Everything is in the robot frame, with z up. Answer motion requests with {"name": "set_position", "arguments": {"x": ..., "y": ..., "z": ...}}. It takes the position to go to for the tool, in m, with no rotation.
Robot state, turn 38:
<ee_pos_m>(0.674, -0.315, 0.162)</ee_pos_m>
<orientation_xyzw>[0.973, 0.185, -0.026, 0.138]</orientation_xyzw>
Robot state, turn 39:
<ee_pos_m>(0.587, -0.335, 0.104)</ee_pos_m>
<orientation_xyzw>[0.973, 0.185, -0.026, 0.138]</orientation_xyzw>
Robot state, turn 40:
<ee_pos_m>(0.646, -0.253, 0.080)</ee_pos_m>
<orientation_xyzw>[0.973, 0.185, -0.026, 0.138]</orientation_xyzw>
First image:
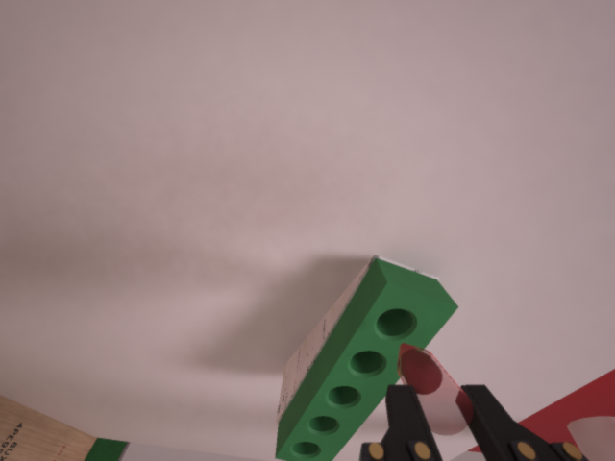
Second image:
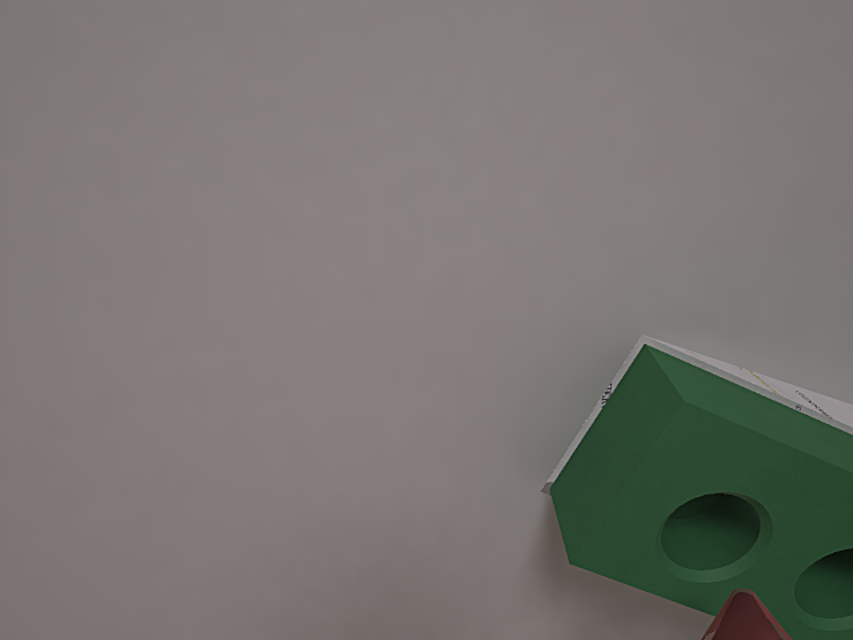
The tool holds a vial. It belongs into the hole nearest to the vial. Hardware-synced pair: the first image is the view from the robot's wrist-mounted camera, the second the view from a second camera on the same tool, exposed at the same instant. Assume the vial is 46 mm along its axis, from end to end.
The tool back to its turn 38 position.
{"name": "set_position", "arguments": {"x": 0.674, "y": -0.315, "z": 0.162}}

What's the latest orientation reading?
[0.973, 0.185, -0.026, 0.138]
